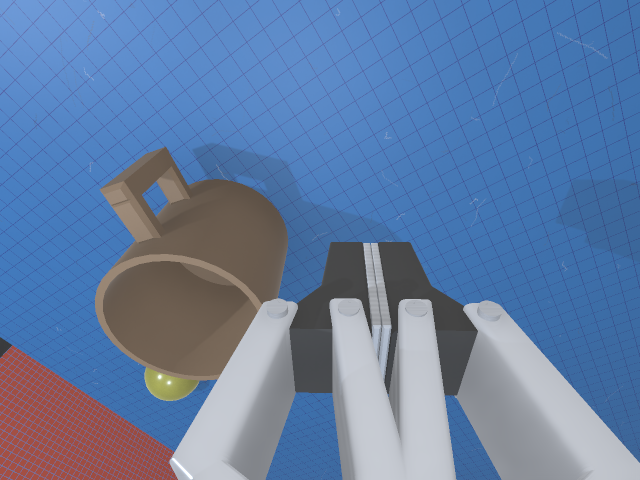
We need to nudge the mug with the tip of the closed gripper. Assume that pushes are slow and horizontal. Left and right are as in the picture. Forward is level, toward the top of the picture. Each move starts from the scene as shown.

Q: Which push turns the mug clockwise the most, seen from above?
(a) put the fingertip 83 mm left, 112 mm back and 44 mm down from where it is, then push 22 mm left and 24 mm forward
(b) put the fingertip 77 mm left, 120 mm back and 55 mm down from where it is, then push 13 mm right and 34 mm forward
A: (a)

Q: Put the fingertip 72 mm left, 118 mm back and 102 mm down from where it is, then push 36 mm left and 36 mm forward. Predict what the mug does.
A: It slides, and turns clockwise by about 30° (seen from above).

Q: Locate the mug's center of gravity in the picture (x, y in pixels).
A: [206, 259]

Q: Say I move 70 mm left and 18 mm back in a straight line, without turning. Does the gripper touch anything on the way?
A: No

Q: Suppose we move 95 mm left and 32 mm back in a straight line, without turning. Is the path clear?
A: Yes.
